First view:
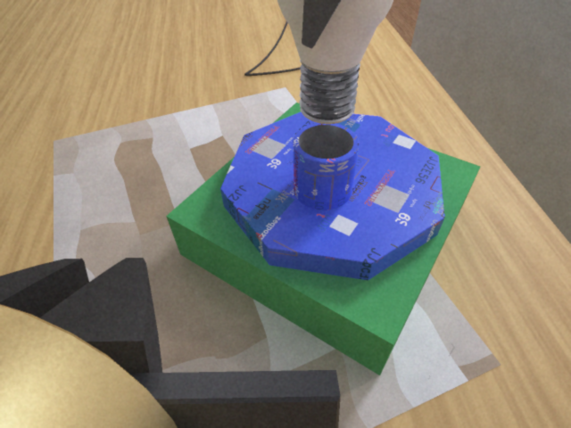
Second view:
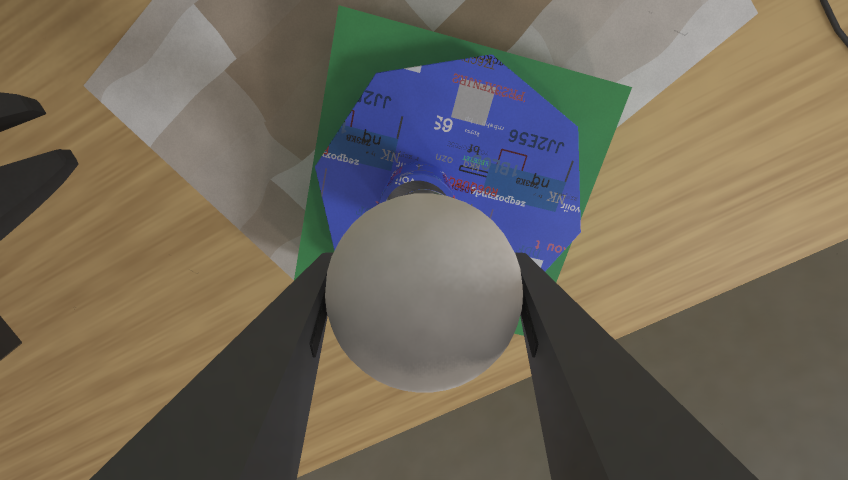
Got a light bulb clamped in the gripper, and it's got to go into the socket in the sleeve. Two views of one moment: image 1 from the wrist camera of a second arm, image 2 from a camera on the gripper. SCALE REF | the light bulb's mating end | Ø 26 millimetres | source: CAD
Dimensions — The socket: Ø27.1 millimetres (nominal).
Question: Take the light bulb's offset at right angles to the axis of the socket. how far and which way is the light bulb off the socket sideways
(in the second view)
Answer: 2.4 mm right
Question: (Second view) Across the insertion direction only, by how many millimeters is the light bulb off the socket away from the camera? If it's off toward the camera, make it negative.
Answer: -1.3 mm
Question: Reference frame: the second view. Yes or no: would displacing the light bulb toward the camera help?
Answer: No
